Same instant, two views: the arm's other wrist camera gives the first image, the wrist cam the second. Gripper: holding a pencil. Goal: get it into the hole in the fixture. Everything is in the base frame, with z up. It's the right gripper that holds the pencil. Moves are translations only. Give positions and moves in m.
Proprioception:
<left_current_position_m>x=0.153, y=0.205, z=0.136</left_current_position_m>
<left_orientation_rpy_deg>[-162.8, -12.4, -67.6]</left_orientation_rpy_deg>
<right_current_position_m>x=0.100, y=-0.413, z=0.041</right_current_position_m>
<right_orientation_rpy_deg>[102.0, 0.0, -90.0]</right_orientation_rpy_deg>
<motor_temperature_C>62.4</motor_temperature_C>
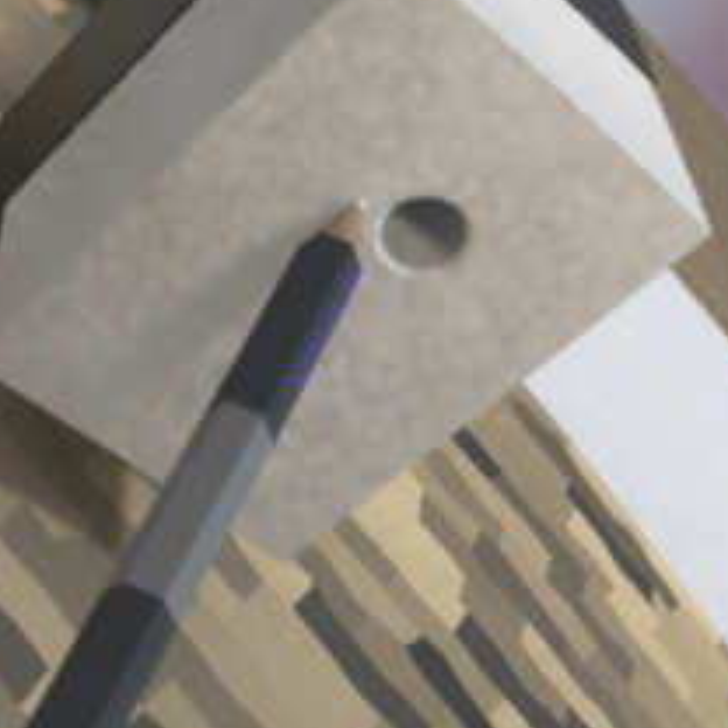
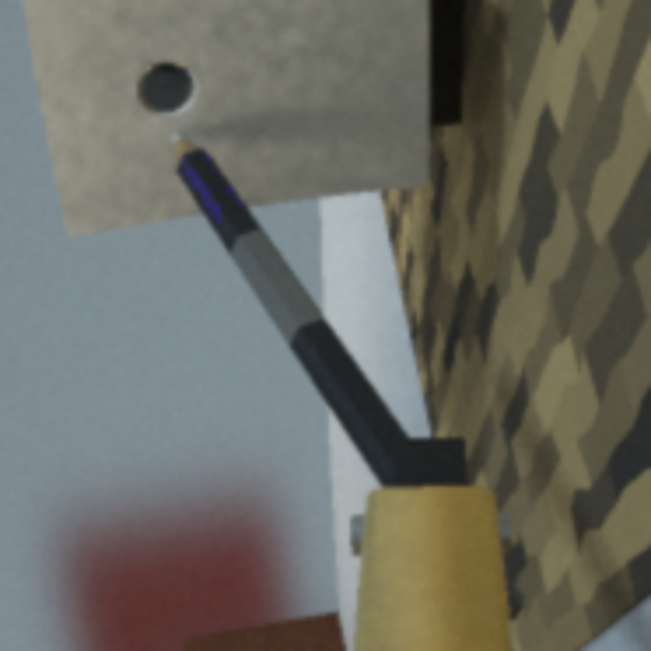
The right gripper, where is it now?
x=0.100, y=-0.413, z=0.041
